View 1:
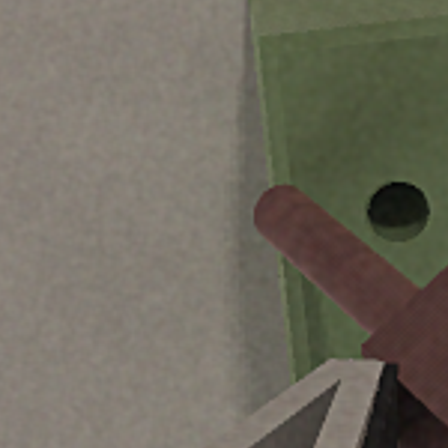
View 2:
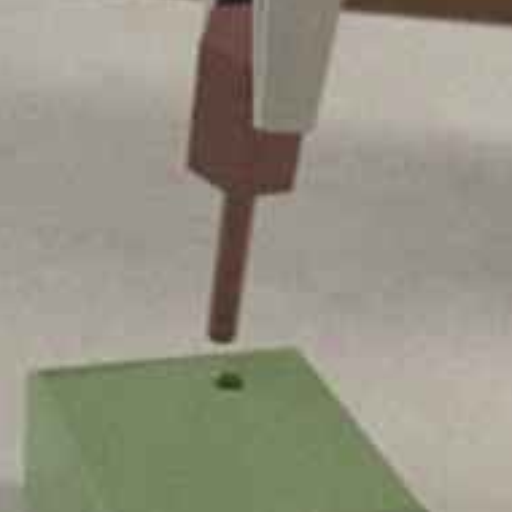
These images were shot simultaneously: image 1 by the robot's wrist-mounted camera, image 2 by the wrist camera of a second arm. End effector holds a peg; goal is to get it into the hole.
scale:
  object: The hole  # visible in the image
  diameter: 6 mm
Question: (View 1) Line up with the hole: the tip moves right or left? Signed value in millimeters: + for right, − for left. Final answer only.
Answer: 10.9
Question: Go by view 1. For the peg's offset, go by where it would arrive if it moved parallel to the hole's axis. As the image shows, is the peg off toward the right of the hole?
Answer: No
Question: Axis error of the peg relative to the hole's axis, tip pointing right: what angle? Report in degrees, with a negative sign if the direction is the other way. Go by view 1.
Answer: -16
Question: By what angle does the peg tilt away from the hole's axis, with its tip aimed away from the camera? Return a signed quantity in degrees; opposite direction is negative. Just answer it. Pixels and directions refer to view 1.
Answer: -8
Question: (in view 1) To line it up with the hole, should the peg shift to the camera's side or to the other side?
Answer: the other side
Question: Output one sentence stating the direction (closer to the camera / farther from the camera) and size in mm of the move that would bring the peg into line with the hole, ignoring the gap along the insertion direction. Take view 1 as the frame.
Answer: Move it 4.4 mm farther from the camera.
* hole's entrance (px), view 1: (399, 213)
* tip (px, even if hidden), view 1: (279, 211)
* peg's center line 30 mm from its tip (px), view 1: (411, 325)
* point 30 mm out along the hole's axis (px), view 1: (439, 316)
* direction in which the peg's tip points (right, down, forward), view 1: [-0.34, -0.15, 0.93]
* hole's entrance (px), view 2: (228, 380)
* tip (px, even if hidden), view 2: (221, 335)
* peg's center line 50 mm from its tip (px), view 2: (251, 116)
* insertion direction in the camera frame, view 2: [-0.17, 0.86, 0.49]
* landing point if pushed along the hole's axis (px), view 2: (220, 349)
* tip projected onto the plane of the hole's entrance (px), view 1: (277, 203)
